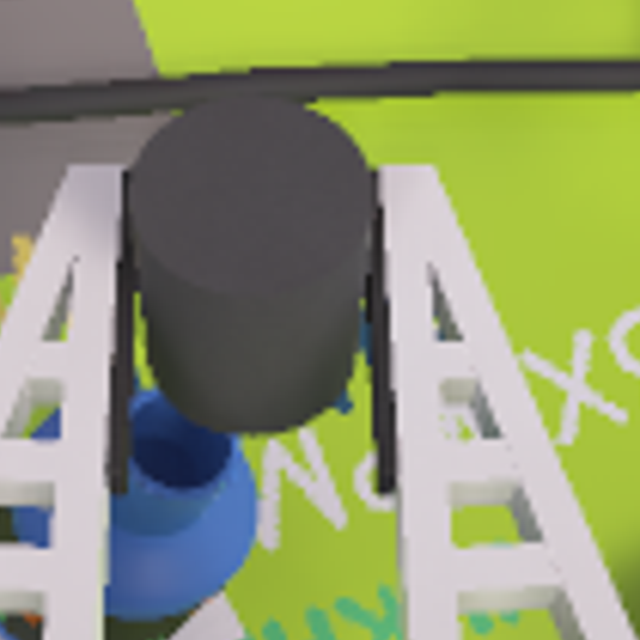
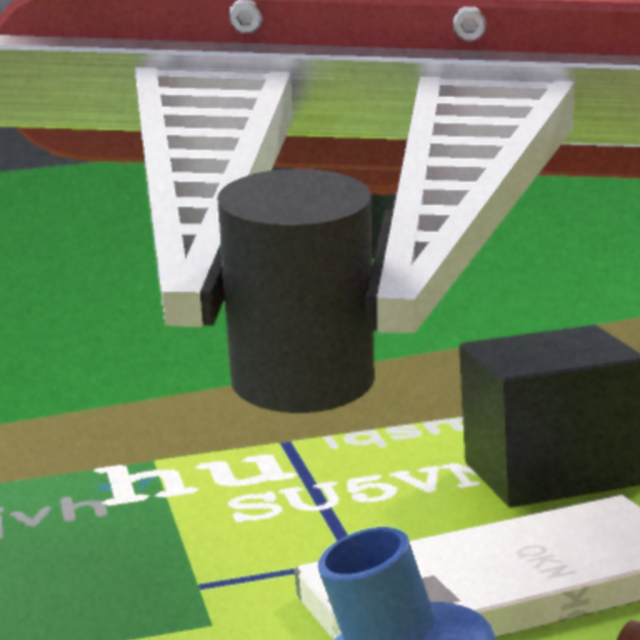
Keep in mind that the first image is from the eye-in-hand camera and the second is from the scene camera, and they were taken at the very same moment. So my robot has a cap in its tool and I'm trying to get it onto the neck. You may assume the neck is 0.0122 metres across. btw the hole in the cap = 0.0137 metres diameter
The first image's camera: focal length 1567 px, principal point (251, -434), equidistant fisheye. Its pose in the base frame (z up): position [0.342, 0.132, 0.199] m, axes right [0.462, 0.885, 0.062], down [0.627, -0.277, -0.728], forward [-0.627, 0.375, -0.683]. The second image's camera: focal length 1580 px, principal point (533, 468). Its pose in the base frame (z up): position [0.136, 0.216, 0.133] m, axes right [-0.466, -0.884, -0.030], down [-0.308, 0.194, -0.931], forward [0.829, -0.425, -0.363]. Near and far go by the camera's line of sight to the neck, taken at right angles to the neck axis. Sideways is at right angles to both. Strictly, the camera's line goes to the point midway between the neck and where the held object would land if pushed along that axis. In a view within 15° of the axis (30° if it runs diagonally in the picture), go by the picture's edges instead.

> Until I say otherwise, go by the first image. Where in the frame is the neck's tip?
(179, 441)

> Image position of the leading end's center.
(251, 346)

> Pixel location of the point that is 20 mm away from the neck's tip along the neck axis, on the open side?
(237, 360)

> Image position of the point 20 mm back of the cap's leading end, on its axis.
(251, 217)

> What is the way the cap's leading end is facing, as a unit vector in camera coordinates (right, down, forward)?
[0.00, 0.83, 0.55]

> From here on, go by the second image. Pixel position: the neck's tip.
(362, 551)

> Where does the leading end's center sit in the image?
(303, 379)

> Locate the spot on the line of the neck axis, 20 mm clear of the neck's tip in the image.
(314, 414)

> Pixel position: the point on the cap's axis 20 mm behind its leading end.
(295, 223)

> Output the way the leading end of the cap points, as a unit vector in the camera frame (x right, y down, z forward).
[-0.03, 0.86, 0.51]

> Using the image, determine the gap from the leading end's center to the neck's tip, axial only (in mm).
24.4 mm

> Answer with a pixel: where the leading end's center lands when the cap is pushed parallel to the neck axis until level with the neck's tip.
(363, 549)

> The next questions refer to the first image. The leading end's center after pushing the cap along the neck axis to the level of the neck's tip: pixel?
(179, 447)
